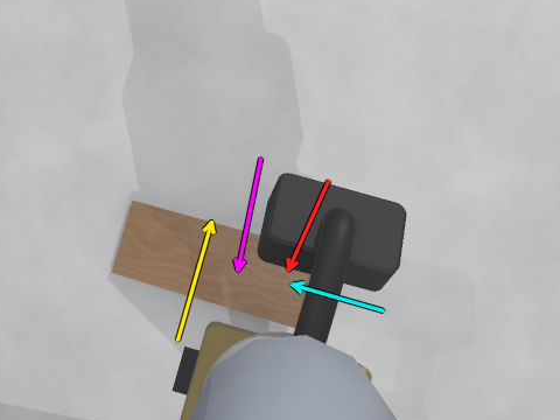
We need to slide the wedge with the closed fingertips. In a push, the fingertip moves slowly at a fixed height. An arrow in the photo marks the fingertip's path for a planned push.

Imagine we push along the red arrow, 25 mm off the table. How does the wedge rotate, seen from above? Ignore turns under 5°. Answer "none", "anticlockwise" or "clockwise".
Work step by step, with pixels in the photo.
The push goes from [328, 181] to [288, 269].
In the photo, it goes mostly down.
The center of mass is at [237, 269].
The push's line passes right of the center of mass.
Pushing down, right of the center of mass, turns it clockwise.
Answer: clockwise
